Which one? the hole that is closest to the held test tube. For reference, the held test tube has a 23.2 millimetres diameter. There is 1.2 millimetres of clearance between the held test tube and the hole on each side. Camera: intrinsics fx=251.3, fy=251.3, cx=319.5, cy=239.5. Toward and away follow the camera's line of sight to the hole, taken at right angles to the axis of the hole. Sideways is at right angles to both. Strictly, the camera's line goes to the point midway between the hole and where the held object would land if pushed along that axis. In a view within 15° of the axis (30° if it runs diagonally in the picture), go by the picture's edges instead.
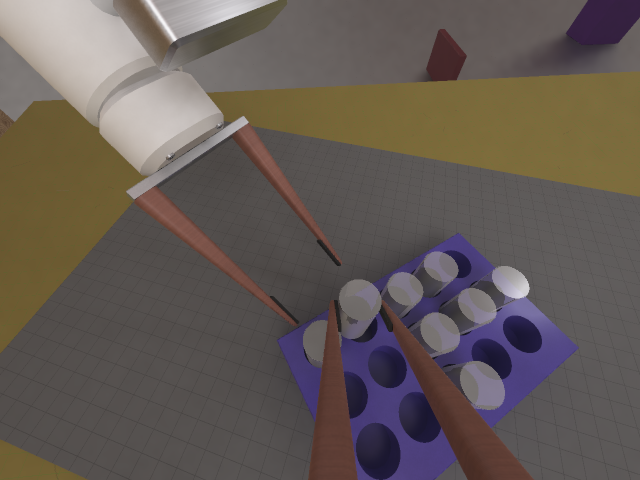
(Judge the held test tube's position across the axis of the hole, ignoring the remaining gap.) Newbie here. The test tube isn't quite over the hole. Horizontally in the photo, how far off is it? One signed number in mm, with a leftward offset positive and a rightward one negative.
+6.2 mm

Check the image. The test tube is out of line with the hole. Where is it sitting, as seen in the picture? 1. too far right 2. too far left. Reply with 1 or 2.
2

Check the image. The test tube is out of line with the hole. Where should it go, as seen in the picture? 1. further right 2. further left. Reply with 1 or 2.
1
